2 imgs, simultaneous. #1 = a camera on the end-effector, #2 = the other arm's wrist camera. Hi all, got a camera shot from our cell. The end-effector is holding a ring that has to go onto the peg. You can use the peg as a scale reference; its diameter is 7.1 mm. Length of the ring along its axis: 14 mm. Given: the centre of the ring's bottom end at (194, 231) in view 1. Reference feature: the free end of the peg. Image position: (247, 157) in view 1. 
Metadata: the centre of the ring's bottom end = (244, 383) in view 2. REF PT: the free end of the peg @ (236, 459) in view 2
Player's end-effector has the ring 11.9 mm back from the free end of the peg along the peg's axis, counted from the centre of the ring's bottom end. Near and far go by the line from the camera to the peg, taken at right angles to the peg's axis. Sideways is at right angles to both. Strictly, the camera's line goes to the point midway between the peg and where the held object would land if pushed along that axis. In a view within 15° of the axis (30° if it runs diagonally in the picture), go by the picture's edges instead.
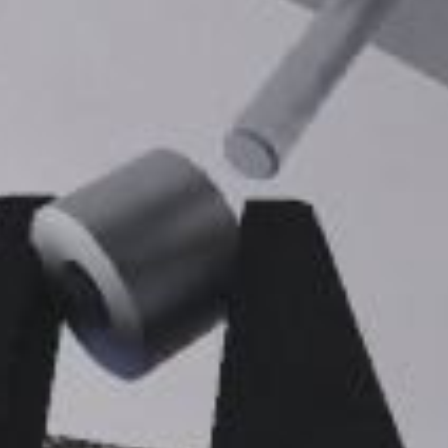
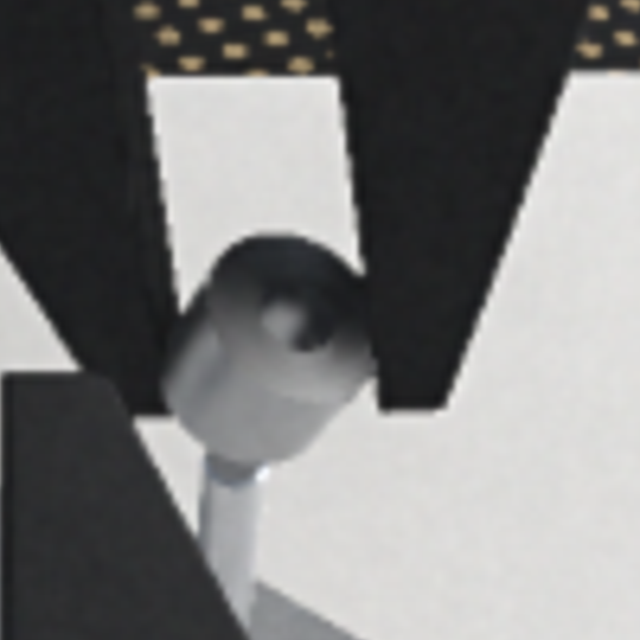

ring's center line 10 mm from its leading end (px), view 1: (117, 277)
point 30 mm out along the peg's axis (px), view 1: (103, 362)
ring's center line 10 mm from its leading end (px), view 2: (281, 334)
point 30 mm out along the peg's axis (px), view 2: (256, 252)
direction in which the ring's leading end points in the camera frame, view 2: [-0.25, 0.53, 0.81]
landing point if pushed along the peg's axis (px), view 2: (236, 459)
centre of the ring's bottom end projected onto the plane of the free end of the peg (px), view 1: (247, 157)
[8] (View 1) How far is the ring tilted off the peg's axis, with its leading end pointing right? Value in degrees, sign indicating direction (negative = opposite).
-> 21
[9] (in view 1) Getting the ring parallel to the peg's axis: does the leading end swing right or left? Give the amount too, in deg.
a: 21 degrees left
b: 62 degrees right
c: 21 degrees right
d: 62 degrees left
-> a
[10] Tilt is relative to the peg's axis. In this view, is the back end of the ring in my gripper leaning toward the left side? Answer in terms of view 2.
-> No
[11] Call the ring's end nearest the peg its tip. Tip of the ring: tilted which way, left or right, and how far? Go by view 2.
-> 18° to the left
